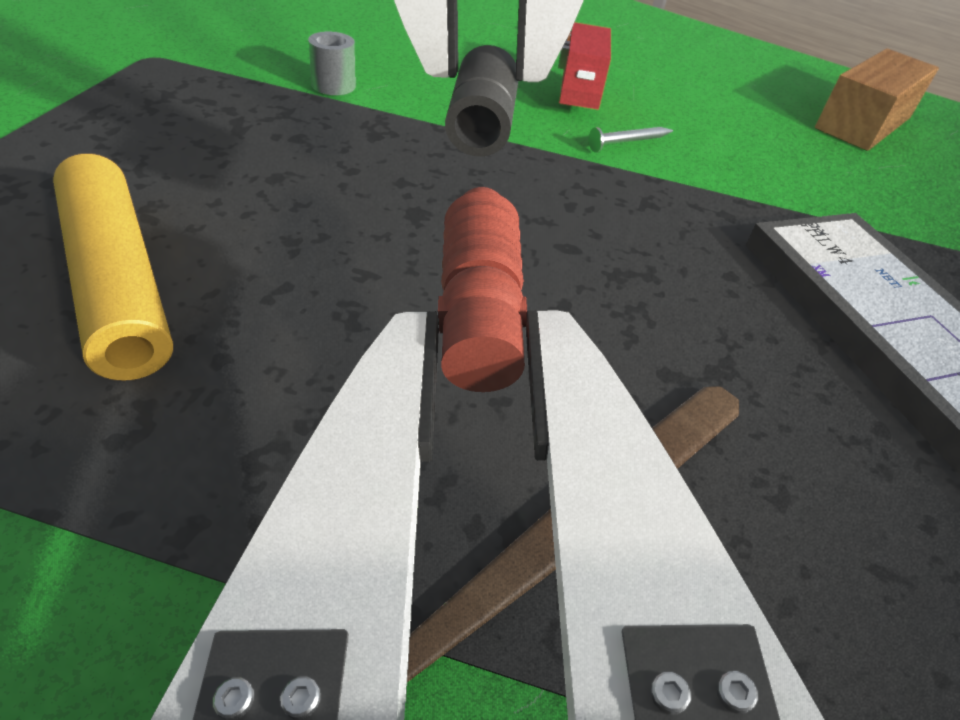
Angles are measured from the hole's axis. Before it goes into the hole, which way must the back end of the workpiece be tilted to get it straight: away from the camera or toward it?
The back end must be tilted 2° away from the camera.
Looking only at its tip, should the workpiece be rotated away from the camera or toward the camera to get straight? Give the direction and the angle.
Toward the camera, 2°
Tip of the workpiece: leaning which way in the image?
Left
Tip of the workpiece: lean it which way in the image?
Right
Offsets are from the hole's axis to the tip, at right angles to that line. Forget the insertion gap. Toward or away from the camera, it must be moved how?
Toward the camera
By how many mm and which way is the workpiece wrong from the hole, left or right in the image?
4.6 mm right
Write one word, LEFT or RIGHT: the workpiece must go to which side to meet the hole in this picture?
LEFT
